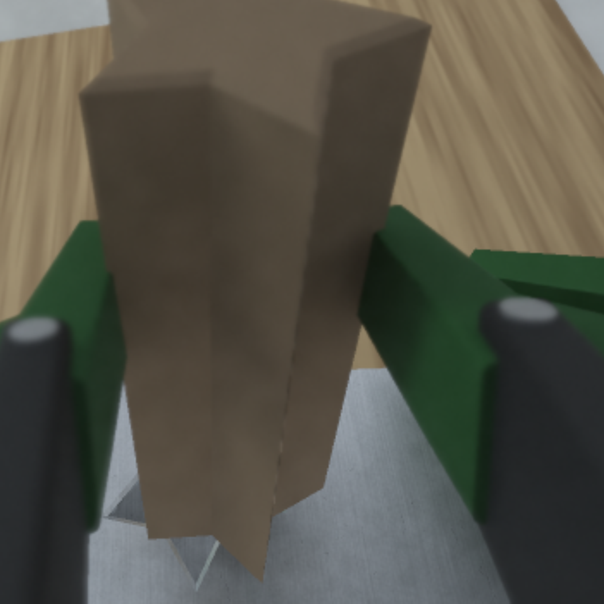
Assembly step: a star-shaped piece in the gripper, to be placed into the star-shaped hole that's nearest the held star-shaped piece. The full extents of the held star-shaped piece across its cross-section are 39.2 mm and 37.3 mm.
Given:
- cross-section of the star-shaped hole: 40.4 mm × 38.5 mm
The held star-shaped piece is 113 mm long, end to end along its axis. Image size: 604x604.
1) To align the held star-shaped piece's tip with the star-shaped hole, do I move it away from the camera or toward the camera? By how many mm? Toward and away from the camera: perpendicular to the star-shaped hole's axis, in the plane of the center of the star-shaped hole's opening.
away, 5 mm
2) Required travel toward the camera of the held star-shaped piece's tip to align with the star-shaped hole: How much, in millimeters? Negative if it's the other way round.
-5
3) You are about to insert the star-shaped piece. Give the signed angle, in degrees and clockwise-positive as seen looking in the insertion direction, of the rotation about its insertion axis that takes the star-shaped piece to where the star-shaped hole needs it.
+15°
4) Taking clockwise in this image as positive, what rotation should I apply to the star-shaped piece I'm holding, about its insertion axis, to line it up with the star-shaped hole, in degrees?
+15°
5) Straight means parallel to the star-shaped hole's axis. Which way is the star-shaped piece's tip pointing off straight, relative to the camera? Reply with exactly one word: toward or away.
toward
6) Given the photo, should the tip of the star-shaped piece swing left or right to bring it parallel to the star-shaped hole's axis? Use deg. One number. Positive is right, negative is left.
1
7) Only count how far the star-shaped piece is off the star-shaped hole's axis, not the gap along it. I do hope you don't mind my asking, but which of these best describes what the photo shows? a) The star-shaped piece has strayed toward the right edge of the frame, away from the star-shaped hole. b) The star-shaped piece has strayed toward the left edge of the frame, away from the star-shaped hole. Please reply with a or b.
a
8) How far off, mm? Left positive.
-8 mm
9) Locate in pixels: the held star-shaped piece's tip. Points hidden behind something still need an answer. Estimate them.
(227, 486)
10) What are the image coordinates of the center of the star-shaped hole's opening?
(191, 483)
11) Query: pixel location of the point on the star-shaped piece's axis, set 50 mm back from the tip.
(231, 354)
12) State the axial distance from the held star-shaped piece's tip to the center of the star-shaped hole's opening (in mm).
14 mm
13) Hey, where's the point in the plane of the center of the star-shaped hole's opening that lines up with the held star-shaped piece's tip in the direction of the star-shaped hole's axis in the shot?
(227, 504)
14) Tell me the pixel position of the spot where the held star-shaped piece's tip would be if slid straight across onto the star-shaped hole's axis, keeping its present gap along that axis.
(189, 464)
